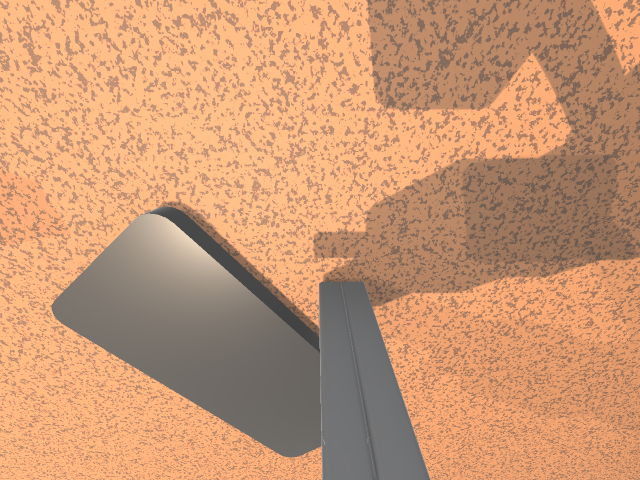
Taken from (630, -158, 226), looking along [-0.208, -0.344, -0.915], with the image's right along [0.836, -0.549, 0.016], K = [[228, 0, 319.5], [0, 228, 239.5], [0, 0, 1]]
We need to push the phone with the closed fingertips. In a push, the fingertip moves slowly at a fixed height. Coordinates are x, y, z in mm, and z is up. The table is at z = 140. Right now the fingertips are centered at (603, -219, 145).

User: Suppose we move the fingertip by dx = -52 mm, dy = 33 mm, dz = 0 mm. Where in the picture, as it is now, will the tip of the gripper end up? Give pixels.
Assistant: (200, 304)

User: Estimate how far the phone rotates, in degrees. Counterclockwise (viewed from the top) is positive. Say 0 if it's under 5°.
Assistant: 25

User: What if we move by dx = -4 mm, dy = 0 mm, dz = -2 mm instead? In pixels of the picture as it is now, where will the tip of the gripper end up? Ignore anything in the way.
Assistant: (333, 303)

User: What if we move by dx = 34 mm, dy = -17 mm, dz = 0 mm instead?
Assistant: (427, 292)

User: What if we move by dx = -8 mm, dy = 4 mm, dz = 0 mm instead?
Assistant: (320, 305)
